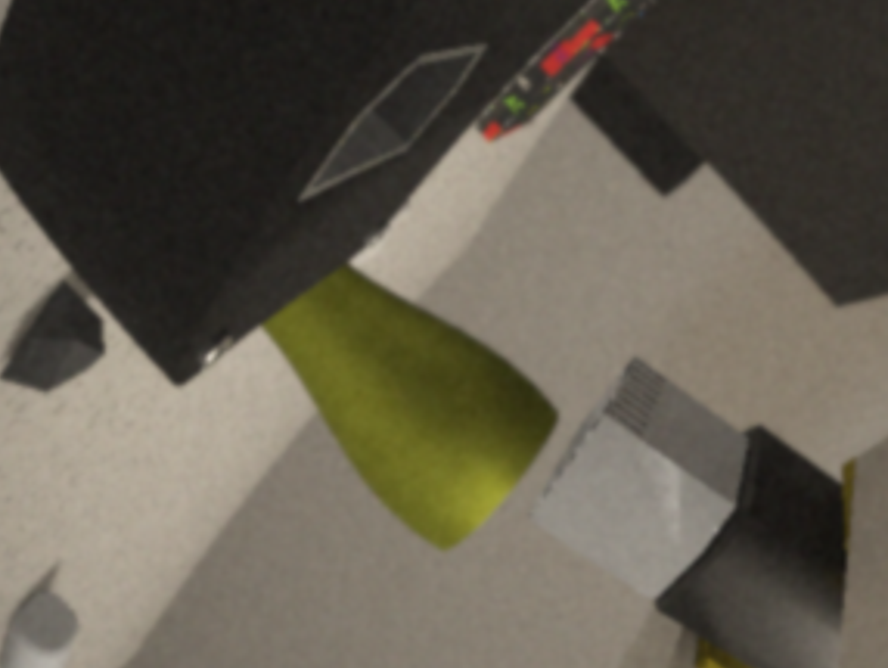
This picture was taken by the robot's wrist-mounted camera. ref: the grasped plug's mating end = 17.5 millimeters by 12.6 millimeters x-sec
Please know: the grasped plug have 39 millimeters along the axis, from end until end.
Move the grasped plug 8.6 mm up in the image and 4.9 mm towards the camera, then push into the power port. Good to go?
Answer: No. Swing the grasped plug's back end 8° down in the image and 8° away from the camera, pivoting on its tip. Then make that move, and guide it straight in.

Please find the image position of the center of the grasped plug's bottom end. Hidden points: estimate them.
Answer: (586, 426)

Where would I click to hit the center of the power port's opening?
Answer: (403, 112)

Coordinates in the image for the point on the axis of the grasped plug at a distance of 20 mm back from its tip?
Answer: (747, 538)

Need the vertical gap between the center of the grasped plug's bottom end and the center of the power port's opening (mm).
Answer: 32.9

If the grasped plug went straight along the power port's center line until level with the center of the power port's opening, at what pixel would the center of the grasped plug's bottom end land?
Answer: (345, 188)

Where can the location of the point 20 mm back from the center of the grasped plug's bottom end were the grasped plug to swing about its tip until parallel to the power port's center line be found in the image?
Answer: (724, 550)
